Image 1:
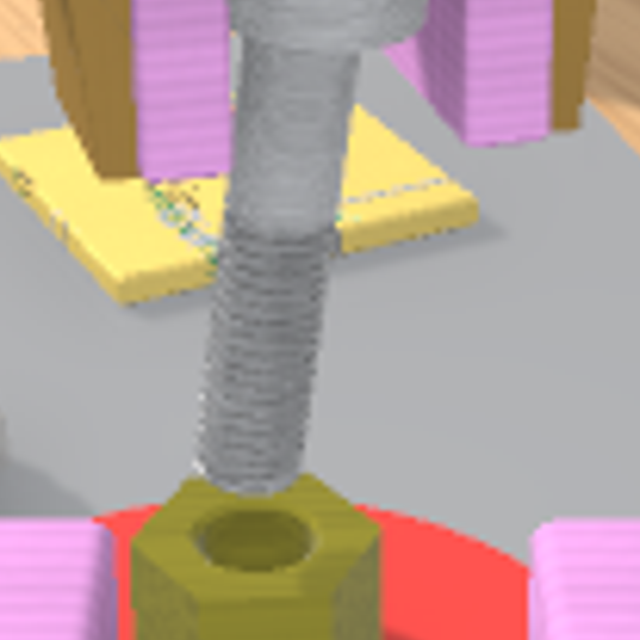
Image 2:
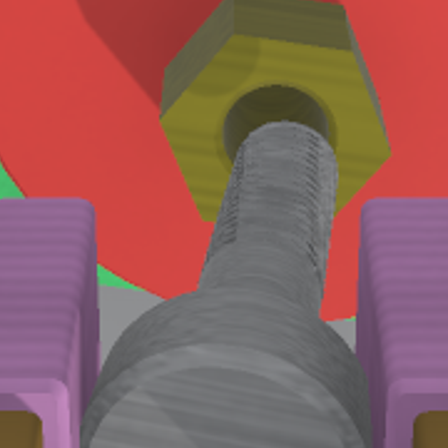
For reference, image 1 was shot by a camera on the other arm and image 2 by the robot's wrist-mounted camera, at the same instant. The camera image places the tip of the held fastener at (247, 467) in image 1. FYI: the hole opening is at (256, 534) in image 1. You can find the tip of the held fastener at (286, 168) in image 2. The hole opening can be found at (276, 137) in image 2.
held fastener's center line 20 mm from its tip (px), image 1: (279, 224)
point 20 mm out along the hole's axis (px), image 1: (253, 295)
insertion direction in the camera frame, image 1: [0.00, 0.88, 0.48]
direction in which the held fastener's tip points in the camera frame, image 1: [-0.12, 0.86, 0.49]
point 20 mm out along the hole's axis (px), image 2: (284, 254)
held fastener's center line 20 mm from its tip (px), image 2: (262, 283)
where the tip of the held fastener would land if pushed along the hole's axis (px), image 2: (283, 137)
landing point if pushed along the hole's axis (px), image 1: (248, 535)
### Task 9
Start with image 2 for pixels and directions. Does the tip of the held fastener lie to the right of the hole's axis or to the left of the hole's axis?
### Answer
right
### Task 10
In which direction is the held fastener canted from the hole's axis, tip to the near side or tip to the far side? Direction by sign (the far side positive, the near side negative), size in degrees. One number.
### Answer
+3
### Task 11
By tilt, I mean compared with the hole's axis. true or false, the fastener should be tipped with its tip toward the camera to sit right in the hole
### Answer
true
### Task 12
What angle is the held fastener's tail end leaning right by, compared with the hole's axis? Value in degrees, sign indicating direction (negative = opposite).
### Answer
-6
